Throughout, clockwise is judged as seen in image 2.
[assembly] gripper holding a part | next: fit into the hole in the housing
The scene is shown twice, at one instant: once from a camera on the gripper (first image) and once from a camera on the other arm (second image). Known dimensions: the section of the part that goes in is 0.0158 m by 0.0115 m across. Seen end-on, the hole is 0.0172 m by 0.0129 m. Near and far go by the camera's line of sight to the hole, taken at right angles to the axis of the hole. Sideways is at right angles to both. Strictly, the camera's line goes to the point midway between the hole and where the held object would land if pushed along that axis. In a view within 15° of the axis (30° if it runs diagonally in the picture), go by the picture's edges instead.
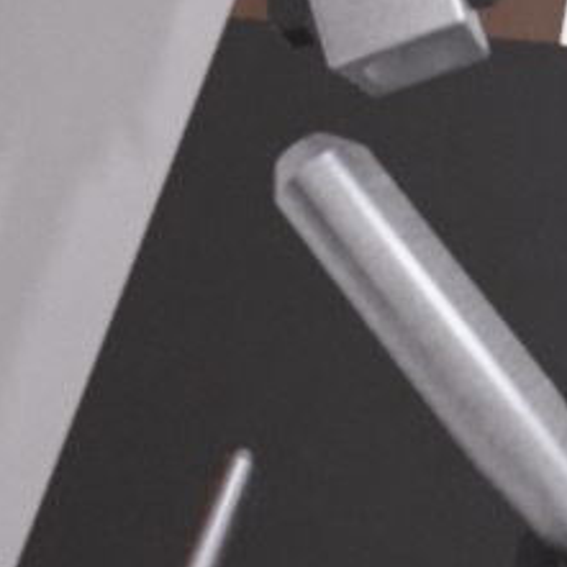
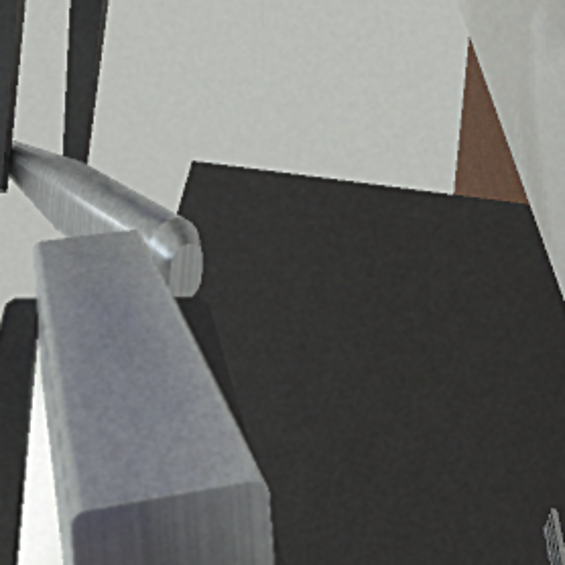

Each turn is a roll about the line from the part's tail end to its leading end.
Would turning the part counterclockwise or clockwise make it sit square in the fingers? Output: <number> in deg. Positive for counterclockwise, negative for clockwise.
11
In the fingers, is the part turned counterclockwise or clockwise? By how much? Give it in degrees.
11° clockwise
